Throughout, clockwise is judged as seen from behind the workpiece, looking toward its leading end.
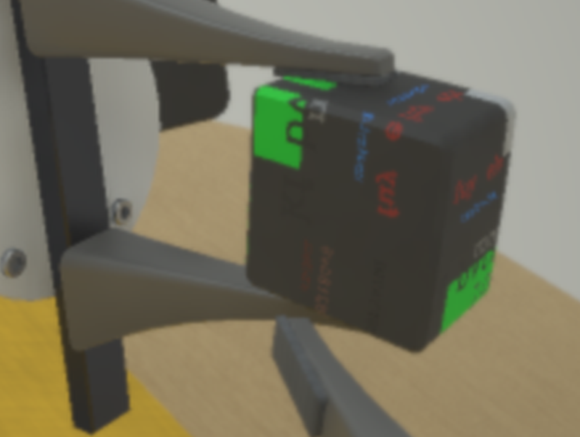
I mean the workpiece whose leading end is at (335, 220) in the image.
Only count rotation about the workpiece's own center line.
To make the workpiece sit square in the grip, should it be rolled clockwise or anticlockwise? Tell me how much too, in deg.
clockwise, 7°
